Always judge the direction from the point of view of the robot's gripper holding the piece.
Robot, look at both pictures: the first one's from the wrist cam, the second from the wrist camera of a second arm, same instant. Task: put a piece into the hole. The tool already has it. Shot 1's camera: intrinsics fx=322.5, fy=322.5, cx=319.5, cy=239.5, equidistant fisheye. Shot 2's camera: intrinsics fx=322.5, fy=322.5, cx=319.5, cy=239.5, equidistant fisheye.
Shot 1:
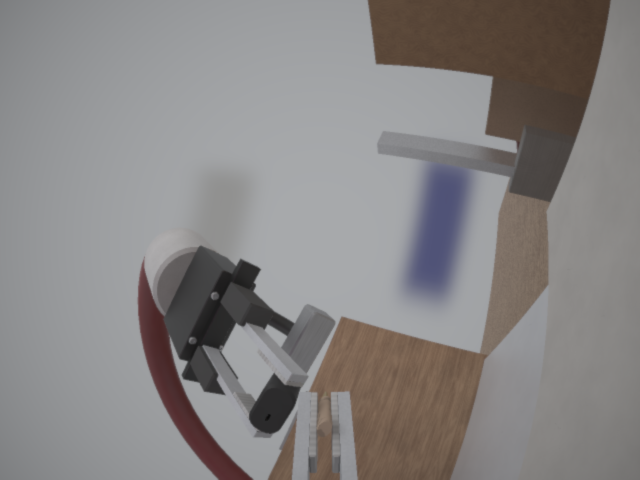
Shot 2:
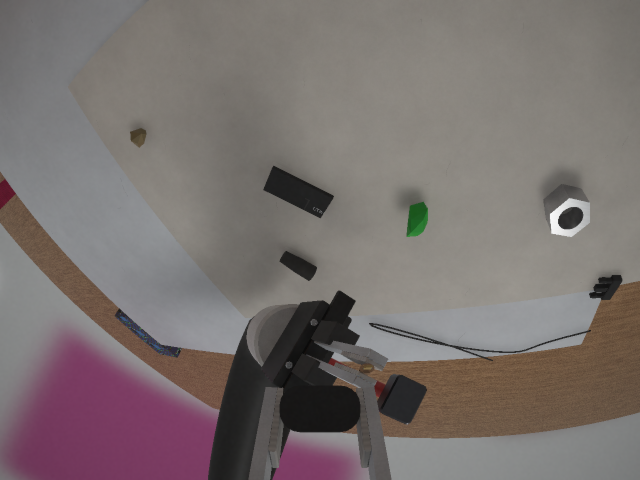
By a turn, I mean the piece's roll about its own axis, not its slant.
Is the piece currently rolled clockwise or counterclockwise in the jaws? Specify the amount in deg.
Clockwise, 28.8°
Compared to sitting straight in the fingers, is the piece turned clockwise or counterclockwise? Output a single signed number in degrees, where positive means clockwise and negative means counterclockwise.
28.8
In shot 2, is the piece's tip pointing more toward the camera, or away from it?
Toward
